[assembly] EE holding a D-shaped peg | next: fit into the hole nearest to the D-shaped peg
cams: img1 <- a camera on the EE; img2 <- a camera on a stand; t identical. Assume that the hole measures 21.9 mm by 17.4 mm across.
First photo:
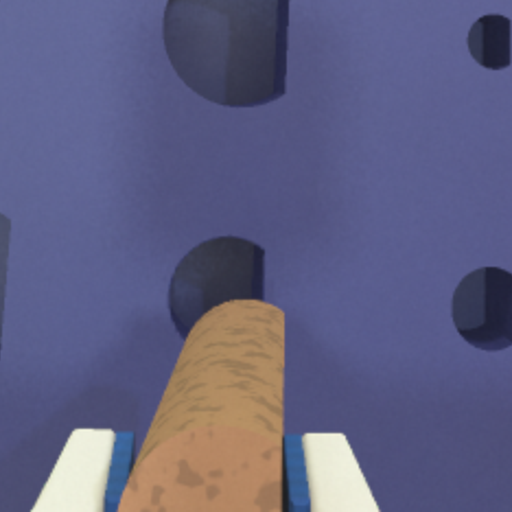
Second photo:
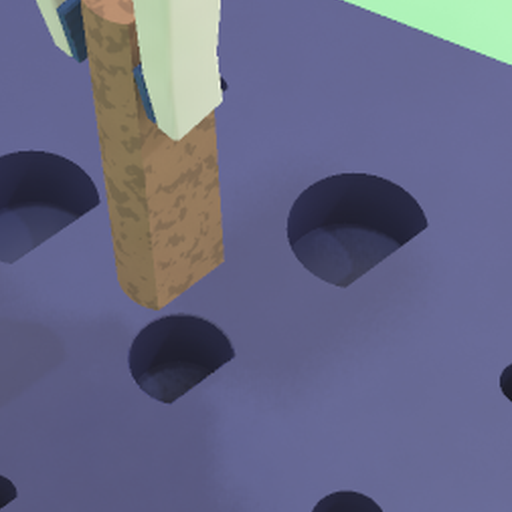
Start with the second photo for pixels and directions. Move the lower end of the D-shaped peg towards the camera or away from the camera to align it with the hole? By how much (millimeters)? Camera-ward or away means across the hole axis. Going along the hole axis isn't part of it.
Away, 2.7 mm
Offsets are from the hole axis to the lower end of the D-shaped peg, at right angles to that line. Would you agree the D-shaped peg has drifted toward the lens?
Yes
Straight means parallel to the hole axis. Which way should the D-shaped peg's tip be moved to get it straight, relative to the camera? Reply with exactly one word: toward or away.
away
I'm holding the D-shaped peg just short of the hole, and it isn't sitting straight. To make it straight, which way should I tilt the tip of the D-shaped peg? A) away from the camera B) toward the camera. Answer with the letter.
A
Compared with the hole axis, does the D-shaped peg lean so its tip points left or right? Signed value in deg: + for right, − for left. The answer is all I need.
5
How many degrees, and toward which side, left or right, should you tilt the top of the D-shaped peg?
5 degrees, right
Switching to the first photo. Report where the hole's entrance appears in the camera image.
(227, 298)
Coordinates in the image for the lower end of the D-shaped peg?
(246, 368)
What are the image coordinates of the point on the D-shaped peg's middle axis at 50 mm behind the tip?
(231, 466)
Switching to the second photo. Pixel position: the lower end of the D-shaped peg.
(170, 268)
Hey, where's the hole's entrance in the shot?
(181, 358)
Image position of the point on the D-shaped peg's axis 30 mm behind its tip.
(160, 162)
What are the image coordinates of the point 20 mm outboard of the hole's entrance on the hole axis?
(183, 307)
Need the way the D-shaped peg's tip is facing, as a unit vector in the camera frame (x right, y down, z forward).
[0.08, 0.59, 0.80]
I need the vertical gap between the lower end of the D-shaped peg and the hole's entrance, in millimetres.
37.6 mm
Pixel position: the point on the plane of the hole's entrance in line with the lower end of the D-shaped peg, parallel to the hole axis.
(167, 369)
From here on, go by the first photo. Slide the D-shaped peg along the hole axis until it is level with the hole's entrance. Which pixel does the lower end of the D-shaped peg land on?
(226, 320)
